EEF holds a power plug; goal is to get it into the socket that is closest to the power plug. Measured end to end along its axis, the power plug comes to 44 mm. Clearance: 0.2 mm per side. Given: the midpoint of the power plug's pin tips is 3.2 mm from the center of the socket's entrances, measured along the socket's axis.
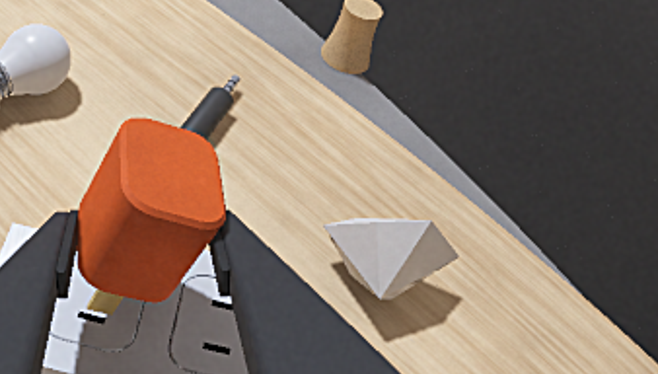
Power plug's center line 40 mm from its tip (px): (166, 180)
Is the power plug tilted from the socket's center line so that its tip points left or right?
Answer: Left
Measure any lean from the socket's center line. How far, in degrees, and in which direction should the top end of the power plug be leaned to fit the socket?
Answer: 16.5° to the left
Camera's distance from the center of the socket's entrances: 19.3 cm
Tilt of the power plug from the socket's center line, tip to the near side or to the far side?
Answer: Near side
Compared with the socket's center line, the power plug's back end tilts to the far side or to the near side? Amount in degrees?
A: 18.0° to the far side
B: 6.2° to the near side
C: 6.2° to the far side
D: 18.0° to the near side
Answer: C
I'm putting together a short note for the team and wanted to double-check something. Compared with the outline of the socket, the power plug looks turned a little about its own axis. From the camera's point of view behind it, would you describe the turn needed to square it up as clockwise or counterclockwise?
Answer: Clockwise
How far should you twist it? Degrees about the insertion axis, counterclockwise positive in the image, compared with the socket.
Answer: -13.3
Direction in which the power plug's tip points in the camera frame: [-0.39, 0.64, 0.66]
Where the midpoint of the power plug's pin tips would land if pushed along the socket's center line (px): (98, 296)
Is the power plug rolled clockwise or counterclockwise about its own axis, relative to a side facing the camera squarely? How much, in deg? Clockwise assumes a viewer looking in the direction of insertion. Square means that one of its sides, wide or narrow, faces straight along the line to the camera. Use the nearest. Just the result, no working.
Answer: Counterclockwise, 24.6°
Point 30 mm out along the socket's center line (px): (106, 222)
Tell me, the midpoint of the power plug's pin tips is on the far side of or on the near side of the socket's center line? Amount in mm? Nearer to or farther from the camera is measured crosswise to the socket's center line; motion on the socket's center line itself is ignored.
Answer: 0 mm
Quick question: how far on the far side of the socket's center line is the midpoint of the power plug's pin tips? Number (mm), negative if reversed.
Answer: 0
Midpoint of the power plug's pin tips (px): (98, 289)
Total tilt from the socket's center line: 17.6°
